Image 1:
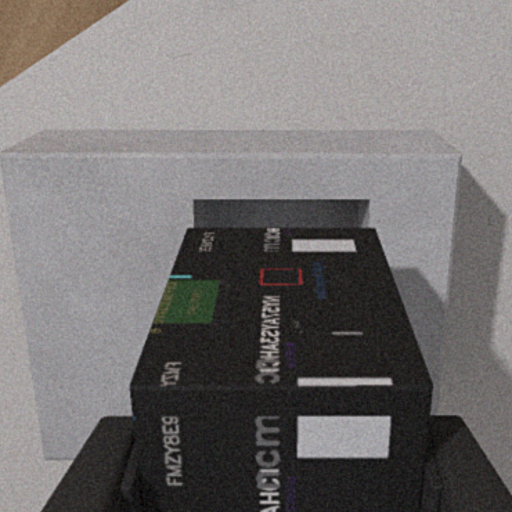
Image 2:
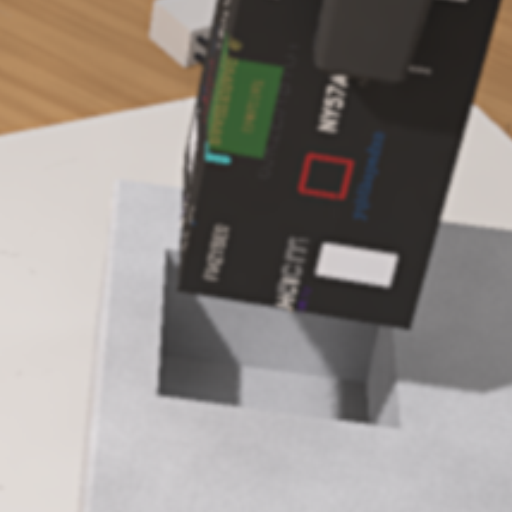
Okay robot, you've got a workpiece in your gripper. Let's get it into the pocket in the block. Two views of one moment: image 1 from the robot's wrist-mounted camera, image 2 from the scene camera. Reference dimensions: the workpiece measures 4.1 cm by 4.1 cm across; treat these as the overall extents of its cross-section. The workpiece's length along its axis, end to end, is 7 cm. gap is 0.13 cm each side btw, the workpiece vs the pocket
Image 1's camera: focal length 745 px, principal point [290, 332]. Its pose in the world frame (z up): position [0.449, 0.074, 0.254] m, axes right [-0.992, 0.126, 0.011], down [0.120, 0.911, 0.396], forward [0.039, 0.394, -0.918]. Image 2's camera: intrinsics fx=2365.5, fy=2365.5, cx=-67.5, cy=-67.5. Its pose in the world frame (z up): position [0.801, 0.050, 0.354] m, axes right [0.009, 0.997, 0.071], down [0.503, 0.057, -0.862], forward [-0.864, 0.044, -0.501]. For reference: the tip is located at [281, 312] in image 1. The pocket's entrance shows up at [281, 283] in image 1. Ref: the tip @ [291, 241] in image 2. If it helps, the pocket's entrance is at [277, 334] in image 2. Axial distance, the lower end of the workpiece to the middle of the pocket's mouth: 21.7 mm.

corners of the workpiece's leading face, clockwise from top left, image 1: [189, 228], [372, 229], [364, 387], [198, 388]
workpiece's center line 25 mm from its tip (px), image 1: [281, 363]
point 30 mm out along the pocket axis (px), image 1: [281, 328]
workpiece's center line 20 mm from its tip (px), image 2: [313, 153]
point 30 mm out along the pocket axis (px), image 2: [301, 205]
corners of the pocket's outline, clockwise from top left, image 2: [165, 248], [389, 277], [400, 428], [156, 395]
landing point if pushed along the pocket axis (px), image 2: [274, 334]
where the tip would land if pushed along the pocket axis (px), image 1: [281, 281]

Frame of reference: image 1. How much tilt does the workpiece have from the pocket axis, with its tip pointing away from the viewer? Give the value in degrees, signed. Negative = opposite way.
-2

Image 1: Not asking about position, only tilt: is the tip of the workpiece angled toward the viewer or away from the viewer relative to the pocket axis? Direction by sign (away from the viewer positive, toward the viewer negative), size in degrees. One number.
-2
